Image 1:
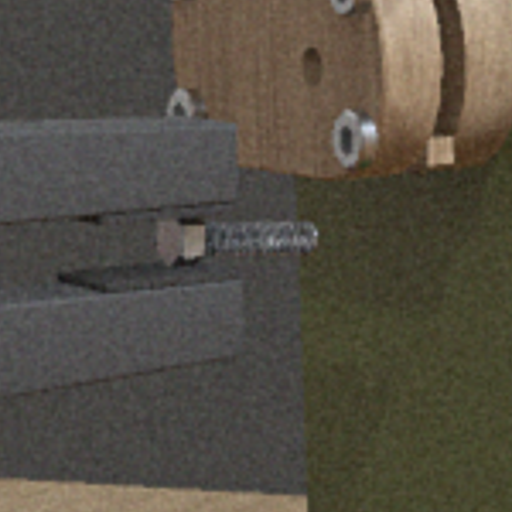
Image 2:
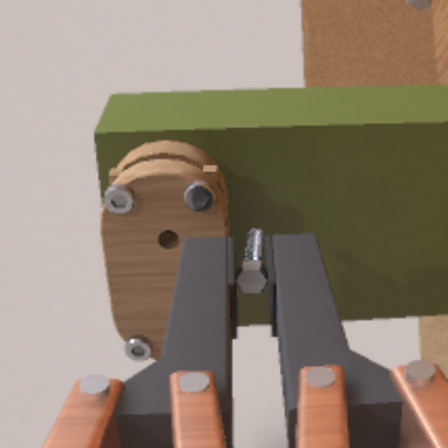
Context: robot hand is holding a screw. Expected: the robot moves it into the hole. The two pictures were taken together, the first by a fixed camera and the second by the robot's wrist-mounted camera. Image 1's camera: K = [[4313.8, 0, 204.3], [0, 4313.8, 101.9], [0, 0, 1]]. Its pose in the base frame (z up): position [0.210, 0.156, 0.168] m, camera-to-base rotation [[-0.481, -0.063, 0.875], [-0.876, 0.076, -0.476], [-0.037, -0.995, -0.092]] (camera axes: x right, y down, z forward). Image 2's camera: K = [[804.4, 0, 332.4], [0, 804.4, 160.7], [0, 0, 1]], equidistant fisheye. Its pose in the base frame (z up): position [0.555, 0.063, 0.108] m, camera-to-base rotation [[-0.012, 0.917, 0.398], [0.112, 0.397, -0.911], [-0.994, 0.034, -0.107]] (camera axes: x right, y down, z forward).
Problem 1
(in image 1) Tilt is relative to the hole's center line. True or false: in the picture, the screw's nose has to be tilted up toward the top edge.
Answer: True

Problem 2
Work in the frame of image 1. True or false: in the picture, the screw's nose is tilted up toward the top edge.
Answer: False

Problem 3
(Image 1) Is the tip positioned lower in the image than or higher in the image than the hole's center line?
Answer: lower

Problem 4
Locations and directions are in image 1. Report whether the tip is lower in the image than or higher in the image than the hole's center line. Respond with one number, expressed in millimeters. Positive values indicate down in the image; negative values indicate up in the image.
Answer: 19.7
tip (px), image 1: (309, 237)
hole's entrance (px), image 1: (311, 66)
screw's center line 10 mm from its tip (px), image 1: (234, 238)
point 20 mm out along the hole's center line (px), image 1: (159, 79)
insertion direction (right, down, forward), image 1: [0.88, -0.08, 0.48]
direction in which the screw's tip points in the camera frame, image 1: [0.88, 0.01, 0.48]
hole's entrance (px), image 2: (168, 239)
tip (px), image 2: (256, 235)
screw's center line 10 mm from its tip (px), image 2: (254, 259)
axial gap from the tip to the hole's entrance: 1.7 mm
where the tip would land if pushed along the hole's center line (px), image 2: (256, 232)
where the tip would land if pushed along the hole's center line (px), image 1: (322, 236)
